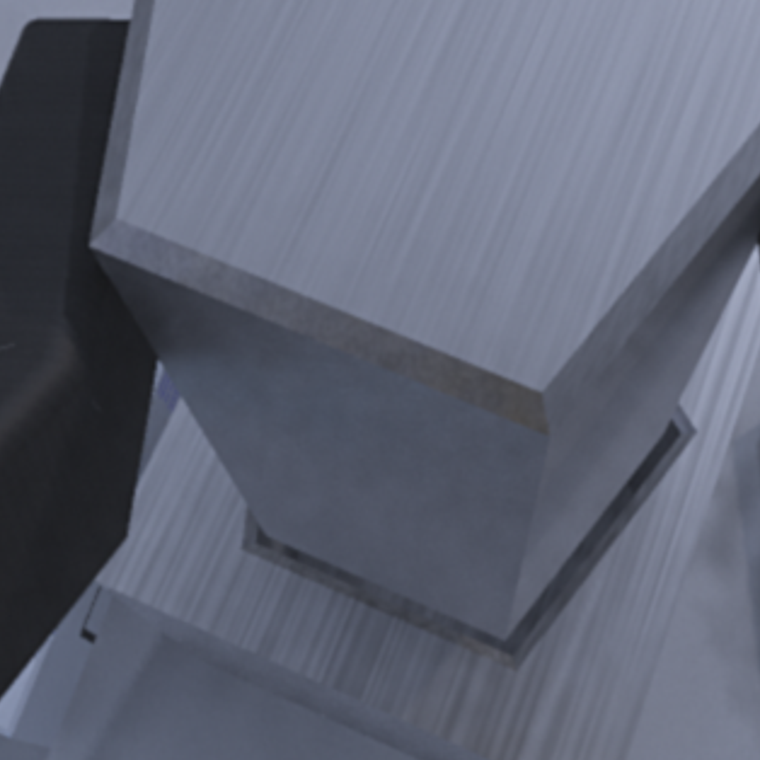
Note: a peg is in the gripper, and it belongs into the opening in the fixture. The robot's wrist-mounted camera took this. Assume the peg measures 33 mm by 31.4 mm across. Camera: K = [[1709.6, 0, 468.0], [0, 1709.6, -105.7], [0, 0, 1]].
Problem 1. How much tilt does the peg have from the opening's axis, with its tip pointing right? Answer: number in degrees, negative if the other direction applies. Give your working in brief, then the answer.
Tip at x=452, y=421
50 mm back along its center line: x=449, y=229
If it were straight, that would be at x=449, y=229
The difference has a component of 0.1 px left
At about 17.52 px/mm, that's 0.1 / 17.52 = 0.0 mm
Its top leans asin(0.0 / 50) = 0° that way
Final answer: 0
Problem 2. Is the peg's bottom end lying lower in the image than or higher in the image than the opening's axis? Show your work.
Tip at x=452, y=421, opening at x=455, y=413
Gap along the axis ≈ 5.1 mm
Pushed straight in, it lands at x=452, y=434
Its miss has a component of 20.3 px down in the image
Scale that way ≈ 11.98 px/mm
Offset = 20.3 / 11.98 = 1.7 mm
Final answer: lower
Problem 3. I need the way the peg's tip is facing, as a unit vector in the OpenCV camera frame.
[-0.01, 0.49, 0.87]
